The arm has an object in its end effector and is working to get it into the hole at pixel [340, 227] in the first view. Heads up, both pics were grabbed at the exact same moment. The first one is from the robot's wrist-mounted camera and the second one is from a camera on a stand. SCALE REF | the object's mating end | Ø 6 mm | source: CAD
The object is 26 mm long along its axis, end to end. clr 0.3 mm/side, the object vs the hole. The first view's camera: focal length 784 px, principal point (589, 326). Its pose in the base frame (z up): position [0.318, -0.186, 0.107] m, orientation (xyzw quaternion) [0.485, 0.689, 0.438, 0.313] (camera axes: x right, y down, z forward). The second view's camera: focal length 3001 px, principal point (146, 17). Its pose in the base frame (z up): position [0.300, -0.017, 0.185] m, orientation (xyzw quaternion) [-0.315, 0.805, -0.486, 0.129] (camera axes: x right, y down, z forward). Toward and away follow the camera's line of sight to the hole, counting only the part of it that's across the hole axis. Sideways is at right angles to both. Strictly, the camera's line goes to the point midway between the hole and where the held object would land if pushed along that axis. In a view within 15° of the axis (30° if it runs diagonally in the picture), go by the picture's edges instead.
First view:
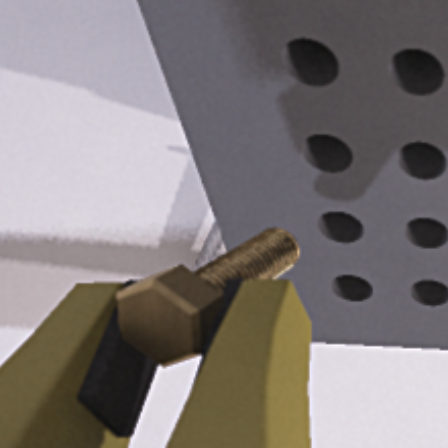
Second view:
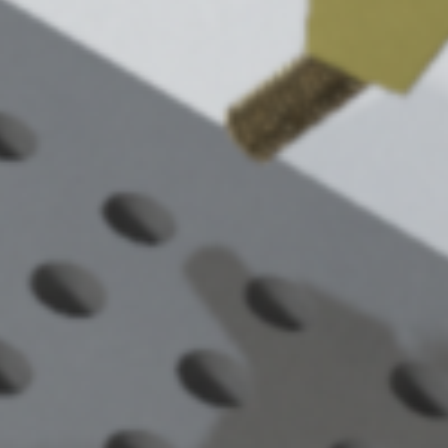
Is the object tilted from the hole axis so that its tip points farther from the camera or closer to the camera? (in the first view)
Farther

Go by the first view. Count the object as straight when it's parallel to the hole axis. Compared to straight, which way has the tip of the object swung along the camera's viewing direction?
Away from the camera

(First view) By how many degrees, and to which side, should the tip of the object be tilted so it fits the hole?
20° to the left

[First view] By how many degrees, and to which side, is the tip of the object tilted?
20° to the right

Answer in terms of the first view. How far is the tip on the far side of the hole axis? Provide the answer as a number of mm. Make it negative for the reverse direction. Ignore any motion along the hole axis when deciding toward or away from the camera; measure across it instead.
-2.2

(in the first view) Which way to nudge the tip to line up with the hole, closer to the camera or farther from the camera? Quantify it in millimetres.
2.2 mm farther

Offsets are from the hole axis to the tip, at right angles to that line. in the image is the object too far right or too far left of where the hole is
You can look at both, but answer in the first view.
too far left

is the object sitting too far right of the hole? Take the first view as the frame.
no

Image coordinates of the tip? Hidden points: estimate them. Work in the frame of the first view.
(280, 247)

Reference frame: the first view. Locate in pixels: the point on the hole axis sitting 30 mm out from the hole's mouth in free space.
(299, 398)

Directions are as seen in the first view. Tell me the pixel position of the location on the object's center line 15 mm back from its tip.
(217, 287)

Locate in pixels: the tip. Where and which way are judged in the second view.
(245, 135)

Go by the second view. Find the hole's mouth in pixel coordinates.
(139, 218)

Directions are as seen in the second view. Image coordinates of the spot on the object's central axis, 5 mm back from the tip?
(289, 103)

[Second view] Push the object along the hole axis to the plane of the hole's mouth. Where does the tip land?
(214, 211)

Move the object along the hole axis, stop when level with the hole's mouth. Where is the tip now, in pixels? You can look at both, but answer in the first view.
(293, 203)

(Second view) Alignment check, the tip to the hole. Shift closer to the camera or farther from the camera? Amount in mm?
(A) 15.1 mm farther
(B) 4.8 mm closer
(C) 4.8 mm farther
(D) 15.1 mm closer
B
